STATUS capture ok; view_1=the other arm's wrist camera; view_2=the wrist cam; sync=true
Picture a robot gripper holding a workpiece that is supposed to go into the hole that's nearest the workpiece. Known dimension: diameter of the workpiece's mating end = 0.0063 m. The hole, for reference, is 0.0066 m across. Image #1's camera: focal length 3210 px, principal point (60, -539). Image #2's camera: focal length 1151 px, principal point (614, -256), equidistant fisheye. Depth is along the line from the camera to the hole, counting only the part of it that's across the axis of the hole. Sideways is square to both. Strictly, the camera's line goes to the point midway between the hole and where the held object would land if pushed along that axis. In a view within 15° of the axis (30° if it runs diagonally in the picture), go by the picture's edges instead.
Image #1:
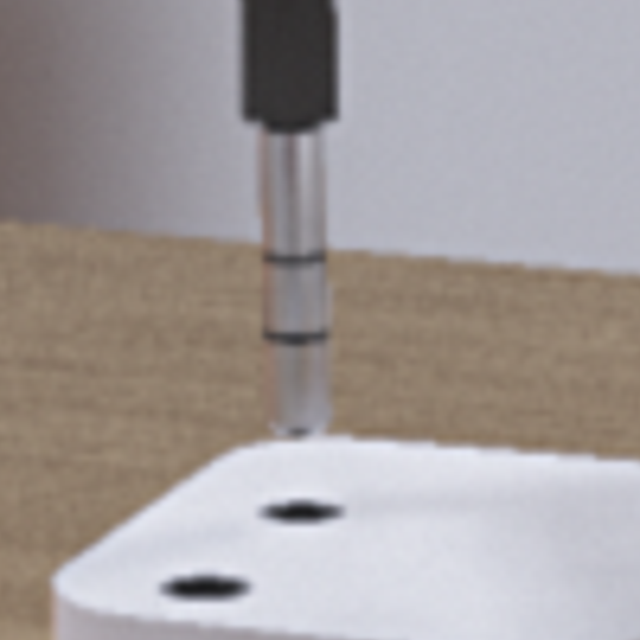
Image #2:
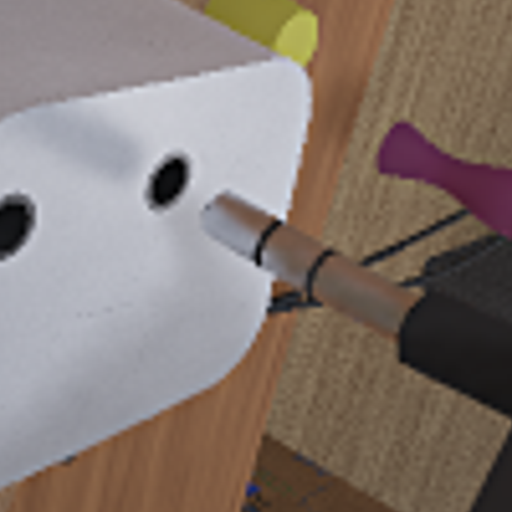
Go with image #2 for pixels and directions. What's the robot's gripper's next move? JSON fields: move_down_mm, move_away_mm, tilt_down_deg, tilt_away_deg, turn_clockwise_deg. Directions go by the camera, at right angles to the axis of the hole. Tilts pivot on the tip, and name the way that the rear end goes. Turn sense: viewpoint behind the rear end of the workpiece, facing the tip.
{"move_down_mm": 0.0, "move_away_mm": 0.0, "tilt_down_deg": 0, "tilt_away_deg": 0, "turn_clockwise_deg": 0}
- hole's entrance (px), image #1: (301, 512)
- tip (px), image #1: (299, 431)
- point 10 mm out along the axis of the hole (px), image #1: (298, 407)
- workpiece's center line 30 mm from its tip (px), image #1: (290, 119)
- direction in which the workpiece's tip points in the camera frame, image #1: [0.02, 1.00, -0.06]
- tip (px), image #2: (214, 209)
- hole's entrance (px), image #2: (168, 181)
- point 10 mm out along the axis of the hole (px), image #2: (228, 218)
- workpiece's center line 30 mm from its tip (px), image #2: (420, 325)
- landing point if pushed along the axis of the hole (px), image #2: (168, 181)
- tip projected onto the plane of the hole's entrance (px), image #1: (301, 512)
